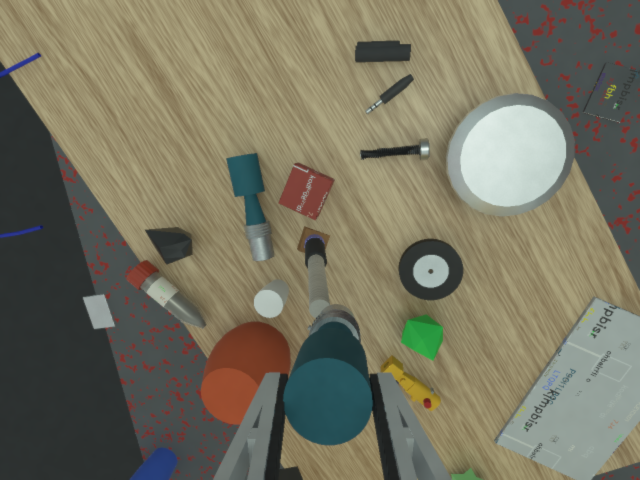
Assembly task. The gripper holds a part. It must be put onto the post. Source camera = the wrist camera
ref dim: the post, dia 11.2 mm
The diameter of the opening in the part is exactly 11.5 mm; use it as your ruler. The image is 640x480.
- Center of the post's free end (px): [319, 309]
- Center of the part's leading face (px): [336, 322]
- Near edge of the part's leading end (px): [334, 304]
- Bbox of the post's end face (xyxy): [309, 299, 330, 318]
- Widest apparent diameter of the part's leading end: 38 px
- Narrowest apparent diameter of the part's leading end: 36 px
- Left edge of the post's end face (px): [309, 310]
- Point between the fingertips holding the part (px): [328, 381]
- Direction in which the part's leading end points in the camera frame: [0.07, -0.05, 1.00]
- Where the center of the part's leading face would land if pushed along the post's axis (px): [334, 307]

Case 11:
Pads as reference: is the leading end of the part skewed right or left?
Right

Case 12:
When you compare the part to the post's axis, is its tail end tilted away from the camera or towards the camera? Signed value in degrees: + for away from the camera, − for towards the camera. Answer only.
-16

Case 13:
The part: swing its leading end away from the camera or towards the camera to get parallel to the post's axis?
Towards

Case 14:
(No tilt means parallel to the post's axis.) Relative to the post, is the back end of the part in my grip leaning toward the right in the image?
No

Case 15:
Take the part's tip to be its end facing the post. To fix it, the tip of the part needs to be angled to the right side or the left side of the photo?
It needs to be angled to the left side.

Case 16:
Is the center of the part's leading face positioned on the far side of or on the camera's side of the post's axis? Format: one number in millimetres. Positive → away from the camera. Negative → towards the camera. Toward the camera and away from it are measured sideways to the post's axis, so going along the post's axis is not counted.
-0.3

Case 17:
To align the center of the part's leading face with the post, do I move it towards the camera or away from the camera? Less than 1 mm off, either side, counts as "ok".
ok

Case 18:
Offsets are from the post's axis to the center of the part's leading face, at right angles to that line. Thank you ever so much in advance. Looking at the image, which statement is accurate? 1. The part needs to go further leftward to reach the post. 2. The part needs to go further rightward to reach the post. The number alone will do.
1

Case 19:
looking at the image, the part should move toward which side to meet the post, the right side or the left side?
the left side
